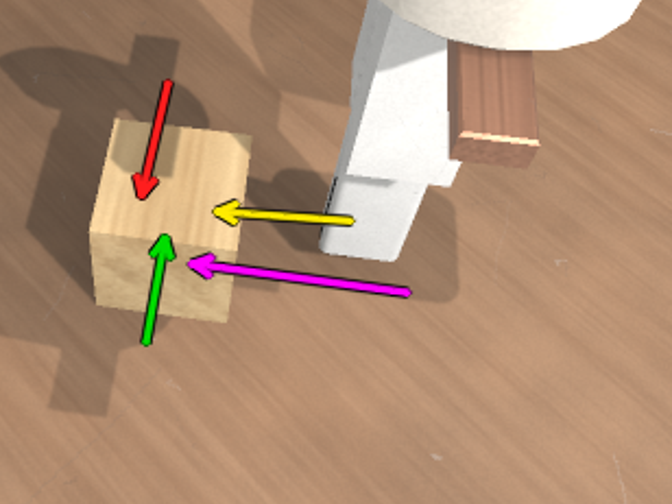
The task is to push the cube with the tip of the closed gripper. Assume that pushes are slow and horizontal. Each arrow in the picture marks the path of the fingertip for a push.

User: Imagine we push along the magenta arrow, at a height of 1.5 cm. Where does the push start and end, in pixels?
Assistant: From (406, 292) to (192, 263)

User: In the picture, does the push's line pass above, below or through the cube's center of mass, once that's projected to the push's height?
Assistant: Below it

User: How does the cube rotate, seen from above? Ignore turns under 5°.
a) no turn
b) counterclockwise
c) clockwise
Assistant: c
